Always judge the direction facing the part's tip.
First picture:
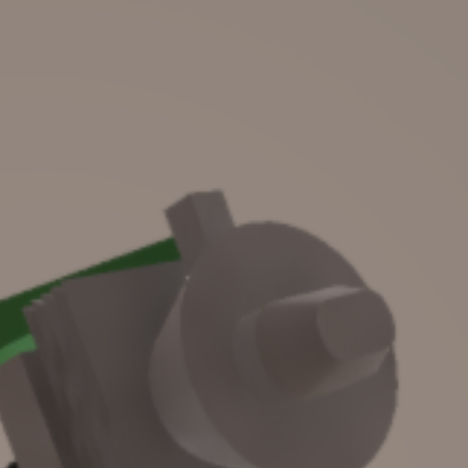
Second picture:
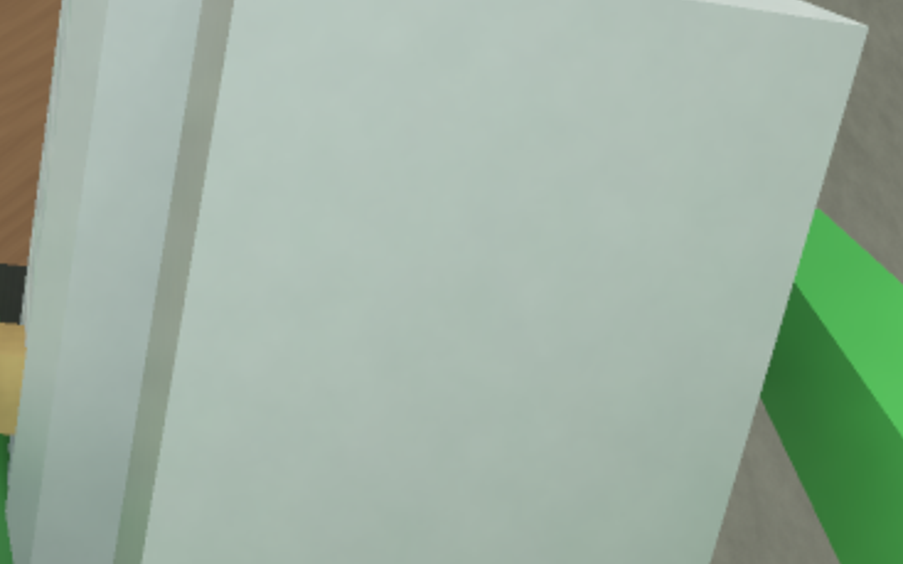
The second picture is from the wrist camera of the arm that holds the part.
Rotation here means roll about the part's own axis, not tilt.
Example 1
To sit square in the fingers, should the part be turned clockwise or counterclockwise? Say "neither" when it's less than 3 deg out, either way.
Clockwise
